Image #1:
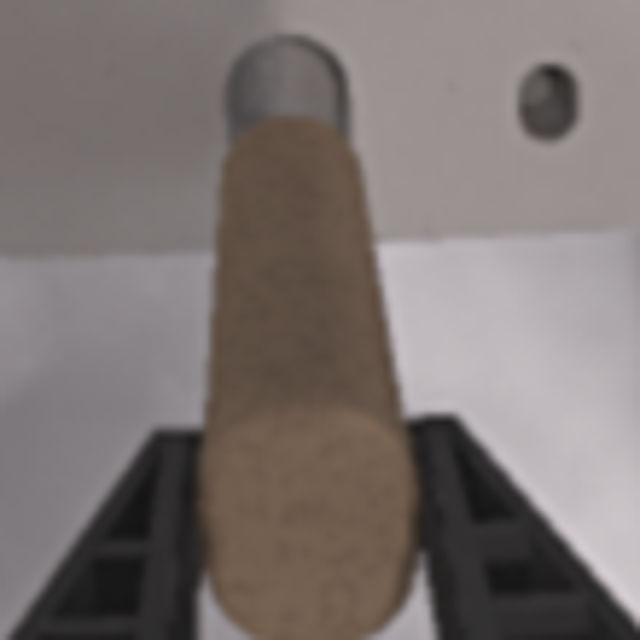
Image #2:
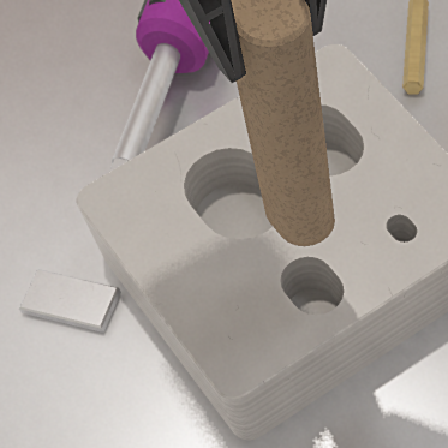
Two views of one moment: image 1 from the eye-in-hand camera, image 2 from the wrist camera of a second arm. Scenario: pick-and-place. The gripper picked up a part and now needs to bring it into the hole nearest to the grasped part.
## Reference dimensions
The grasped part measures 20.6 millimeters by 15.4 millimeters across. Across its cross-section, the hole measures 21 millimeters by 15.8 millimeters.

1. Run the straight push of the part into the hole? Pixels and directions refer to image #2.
Yes. It's lined up and straight, so guide it straight in.
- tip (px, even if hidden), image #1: [292, 204]
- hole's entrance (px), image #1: [288, 115]
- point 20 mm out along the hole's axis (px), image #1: [290, 165]
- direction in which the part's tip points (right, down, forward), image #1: [-0.05, -0.35, 0.94]
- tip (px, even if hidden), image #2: [300, 217]
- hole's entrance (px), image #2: [312, 285]
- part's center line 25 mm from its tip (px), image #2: [289, 155]
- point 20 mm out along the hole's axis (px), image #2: [305, 246]
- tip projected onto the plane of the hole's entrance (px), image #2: [312, 285]
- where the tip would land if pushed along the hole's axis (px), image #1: [288, 115]
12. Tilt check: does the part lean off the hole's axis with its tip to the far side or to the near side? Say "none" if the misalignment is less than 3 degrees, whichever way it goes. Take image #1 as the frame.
none
